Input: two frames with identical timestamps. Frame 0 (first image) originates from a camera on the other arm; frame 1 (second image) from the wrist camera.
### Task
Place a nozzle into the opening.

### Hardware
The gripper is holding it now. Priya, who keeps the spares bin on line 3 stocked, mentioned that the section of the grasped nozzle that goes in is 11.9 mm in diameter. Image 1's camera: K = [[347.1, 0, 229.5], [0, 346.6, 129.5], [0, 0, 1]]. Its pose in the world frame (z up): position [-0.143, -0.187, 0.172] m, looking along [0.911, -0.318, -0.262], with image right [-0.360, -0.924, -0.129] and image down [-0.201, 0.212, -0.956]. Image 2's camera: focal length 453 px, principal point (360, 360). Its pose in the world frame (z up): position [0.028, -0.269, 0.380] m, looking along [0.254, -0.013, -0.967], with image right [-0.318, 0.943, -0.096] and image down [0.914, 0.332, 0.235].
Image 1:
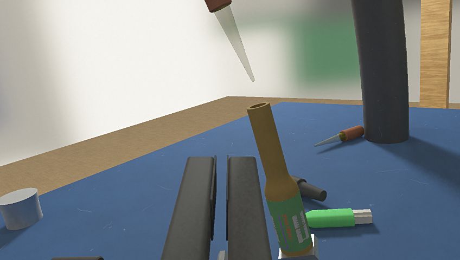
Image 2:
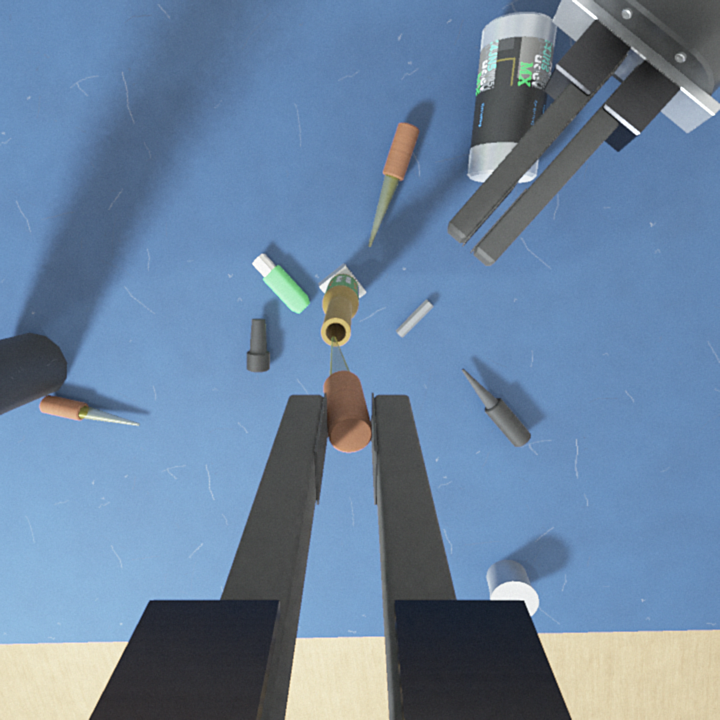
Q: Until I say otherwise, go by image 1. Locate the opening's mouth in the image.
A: (257, 105)
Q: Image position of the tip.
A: (253, 81)
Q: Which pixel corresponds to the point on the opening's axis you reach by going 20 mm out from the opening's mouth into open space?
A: (250, 79)
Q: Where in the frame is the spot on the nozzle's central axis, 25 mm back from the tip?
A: (239, 48)
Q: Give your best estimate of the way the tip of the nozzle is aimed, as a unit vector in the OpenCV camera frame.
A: [0.42, 0.88, 0.22]
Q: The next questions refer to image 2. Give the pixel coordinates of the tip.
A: (333, 338)
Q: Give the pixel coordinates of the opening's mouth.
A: (335, 332)
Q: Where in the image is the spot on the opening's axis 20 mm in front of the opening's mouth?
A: (334, 343)
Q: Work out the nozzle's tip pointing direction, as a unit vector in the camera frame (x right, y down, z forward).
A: [-0.12, -0.43, 0.90]
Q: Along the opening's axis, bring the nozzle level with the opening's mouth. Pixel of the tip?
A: (335, 328)
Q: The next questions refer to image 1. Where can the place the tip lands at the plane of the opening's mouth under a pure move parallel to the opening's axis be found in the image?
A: (260, 105)
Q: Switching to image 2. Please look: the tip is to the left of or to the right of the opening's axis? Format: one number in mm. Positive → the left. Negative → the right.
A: 0.6
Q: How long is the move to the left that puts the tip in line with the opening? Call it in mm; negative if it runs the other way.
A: -0.6
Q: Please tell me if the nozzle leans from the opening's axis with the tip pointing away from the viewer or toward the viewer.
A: toward
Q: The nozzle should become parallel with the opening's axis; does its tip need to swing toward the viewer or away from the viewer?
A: away
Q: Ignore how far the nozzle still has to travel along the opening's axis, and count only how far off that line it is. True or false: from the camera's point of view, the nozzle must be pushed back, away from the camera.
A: True
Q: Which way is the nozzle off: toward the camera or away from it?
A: Toward the camera, 2.2 mm.
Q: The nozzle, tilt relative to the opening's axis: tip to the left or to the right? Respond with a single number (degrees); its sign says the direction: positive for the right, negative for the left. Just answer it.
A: -8
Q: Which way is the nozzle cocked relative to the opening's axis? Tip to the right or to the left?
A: left
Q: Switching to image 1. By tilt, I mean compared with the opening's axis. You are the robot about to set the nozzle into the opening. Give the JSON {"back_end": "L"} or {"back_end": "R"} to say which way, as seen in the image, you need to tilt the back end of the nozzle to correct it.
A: {"back_end": "R"}
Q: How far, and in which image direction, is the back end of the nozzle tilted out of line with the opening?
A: 8° to the left
